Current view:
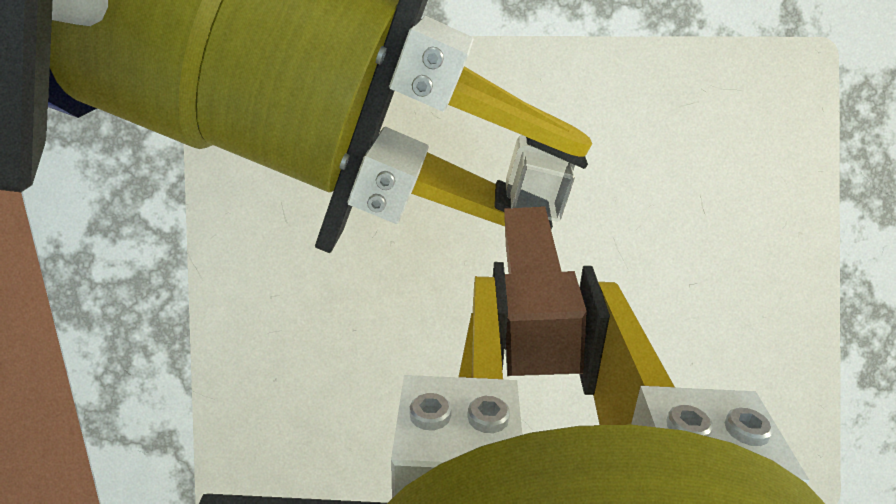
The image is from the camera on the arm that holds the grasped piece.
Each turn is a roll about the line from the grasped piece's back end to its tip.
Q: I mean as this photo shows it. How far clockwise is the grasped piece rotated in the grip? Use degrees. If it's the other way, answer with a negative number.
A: -6

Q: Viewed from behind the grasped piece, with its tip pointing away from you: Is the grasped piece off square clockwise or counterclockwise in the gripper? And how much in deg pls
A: counterclockwise, 6°

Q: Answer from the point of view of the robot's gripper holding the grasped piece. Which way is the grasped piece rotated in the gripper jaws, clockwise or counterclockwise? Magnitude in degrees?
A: counterclockwise, 6°
